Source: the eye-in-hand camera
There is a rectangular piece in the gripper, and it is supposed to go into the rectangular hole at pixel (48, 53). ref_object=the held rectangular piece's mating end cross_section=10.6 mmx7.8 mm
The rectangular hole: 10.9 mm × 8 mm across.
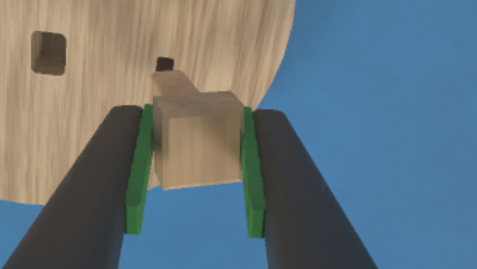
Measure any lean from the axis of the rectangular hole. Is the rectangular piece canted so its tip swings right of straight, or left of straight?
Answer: Left
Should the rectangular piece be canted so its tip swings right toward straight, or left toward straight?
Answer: Right
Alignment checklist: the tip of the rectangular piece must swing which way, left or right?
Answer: right
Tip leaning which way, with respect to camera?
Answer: Away from the camera.
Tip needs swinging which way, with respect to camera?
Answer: Toward the camera.
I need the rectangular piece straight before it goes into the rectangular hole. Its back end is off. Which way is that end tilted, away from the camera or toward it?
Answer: Toward the camera.
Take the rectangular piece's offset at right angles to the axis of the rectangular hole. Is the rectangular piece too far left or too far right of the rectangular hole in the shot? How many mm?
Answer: Right, 28 mm
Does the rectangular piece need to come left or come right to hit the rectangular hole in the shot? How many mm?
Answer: Left, 28 mm
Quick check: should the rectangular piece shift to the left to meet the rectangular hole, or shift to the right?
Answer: It should shift to the left.
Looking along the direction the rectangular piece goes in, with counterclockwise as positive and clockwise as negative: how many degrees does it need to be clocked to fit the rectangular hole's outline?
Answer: -6°
